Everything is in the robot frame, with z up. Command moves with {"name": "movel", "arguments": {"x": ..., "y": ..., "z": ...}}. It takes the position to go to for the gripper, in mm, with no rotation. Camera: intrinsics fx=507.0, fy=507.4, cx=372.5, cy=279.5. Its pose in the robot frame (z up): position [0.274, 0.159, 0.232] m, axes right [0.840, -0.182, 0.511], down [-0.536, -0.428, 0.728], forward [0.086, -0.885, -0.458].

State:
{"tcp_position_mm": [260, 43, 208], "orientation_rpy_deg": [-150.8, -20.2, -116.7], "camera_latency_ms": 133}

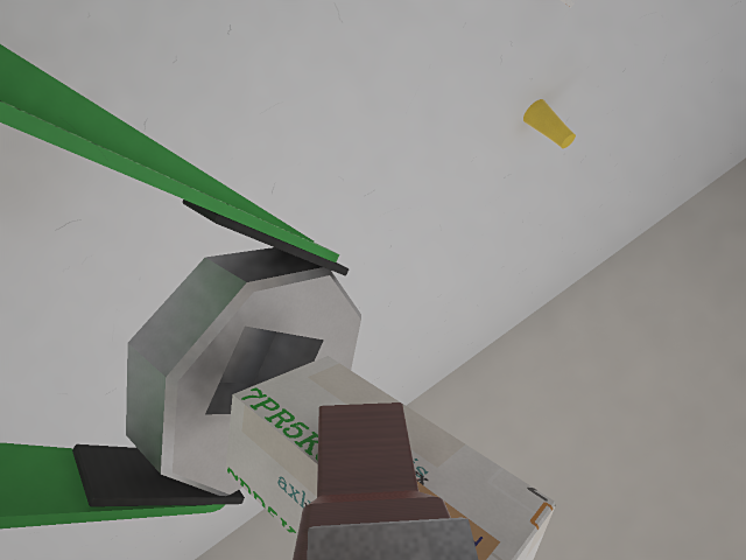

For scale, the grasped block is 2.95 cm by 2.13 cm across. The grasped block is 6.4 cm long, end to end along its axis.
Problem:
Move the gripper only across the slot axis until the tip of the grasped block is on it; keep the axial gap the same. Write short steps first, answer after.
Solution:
Now at [260, 43, 208]
Move by [5, -3, -2]
x: 260 + 5 = 265
y: 43 - 3 = 40
z: 208 - 2 = 206
Final answer: {"name": "movel", "arguments": {"x": 265, "y": 40, "z": 206}}
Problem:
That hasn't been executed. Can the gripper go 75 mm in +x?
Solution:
{"name": "movel", "arguments": {"x": 335, "y": 43, "z": 208}}
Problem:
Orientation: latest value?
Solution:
[-150.8, -20.2, -116.7]
